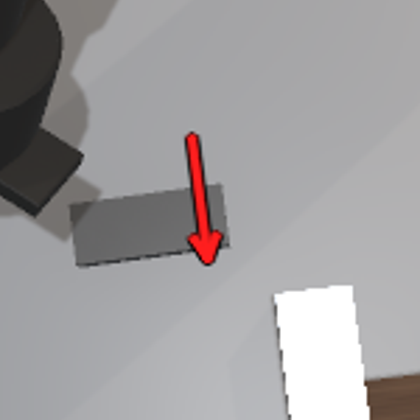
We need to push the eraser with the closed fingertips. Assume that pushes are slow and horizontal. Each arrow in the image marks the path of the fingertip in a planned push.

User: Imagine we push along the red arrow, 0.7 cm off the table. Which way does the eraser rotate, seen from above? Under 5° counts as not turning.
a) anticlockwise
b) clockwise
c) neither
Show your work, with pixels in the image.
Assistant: The push goes from [191, 137] to [207, 259].
In the image, it goes mostly down.
The center of mass is at [150, 225].
The push's line passes right of the center of mass.
Pushing down, right of the center of mass, turns it clockwise.
Answer: b
